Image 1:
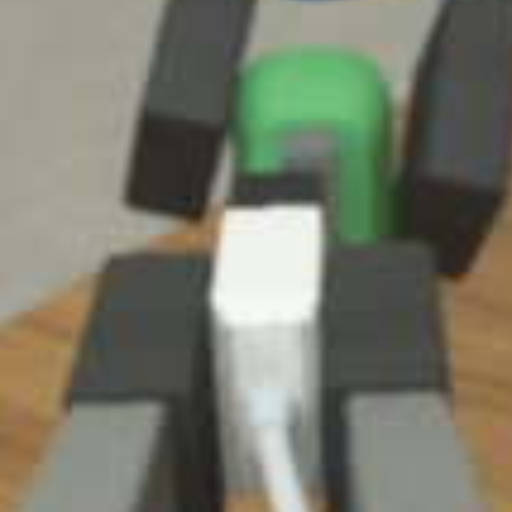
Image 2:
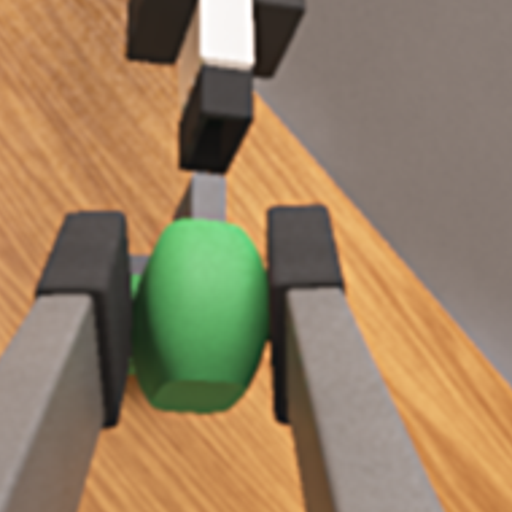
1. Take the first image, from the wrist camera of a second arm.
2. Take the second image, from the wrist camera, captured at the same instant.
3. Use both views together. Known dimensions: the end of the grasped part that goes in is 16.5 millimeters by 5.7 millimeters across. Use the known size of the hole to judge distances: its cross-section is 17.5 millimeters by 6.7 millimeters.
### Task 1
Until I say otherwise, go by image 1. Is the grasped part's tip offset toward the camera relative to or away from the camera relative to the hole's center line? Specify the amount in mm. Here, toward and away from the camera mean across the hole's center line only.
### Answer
Toward, 0.7 mm
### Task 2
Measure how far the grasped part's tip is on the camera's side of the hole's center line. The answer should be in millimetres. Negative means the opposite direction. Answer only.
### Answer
0.7
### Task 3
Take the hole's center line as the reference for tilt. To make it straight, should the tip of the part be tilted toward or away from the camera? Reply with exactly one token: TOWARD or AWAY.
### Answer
AWAY
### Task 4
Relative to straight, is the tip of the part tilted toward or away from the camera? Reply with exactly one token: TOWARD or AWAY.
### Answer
TOWARD
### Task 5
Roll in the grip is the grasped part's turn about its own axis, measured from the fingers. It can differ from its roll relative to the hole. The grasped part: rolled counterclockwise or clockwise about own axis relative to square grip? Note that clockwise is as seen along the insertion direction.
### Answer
Clockwise
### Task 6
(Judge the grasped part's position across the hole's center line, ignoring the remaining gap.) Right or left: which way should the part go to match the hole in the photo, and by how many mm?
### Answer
Left, 3.0 mm
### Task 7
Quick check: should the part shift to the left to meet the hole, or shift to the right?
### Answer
It should shift to the left.
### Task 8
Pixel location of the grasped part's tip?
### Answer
[310, 221]
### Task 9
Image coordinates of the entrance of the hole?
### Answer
[281, 260]
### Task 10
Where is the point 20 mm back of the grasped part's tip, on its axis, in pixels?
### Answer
[313, 169]
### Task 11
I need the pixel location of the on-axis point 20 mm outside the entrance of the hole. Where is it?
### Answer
[285, 196]
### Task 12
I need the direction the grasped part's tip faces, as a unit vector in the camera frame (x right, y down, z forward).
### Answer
[0.03, 0.27, -0.96]
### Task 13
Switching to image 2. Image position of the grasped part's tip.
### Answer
[198, 195]
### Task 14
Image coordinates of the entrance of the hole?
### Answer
[214, 146]
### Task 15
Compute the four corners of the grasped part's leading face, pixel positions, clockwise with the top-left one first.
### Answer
[193, 172], [225, 176], [203, 217], [173, 213]
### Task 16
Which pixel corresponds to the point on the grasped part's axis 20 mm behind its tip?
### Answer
[198, 304]
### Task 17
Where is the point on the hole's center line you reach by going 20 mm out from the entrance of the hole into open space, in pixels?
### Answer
[216, 247]
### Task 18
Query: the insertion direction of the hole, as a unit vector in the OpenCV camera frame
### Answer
[-0.03, -0.84, 0.55]
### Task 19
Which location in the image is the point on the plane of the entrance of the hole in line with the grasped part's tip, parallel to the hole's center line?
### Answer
[198, 143]
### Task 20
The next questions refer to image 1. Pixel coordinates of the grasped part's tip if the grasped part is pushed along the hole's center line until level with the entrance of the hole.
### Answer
[309, 256]
